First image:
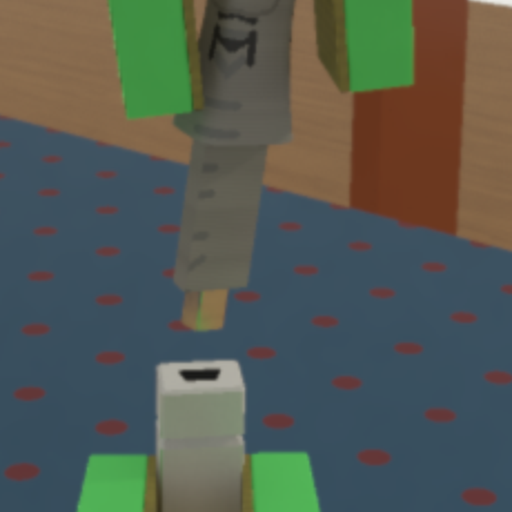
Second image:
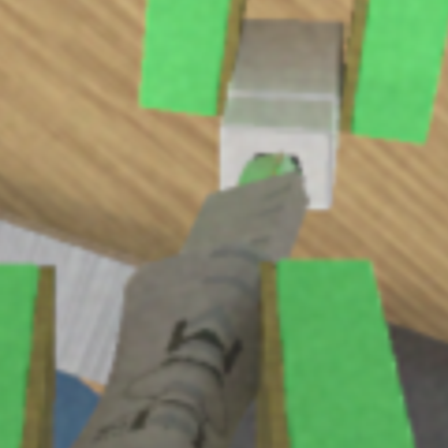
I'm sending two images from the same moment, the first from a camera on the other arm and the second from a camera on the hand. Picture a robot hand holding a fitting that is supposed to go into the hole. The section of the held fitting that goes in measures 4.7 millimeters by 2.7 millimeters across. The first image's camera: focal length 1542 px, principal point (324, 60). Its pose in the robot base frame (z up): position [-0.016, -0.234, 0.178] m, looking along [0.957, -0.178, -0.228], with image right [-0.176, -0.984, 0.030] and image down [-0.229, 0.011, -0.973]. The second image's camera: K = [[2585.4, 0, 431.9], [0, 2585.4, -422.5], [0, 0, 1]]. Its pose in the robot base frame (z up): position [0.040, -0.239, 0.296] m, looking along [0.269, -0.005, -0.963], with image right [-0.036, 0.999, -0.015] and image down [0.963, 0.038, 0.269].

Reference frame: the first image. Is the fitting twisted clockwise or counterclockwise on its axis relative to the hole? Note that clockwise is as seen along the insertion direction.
counterclockwise
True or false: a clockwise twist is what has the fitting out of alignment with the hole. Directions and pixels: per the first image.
False
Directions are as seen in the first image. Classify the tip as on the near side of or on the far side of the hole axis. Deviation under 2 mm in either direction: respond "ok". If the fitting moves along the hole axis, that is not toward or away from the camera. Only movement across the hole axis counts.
near side
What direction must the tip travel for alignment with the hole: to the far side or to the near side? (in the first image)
far side
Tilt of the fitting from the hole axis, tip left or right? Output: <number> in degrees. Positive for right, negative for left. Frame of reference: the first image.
-6.8
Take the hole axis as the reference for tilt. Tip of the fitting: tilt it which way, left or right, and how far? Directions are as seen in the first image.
6.8° to the right
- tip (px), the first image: (204, 324)
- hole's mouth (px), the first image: (200, 375)
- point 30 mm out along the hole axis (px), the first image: (203, 122)
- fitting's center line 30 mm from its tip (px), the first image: (242, 61)
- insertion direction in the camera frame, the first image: [-0.03, 0.96, 0.26]
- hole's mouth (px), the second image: (275, 169)
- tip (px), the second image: (270, 170)
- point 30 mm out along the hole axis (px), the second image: (246, 361)
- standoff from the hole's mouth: 8 mm
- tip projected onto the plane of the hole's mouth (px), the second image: (277, 125)
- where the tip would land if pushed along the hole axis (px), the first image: (203, 391)
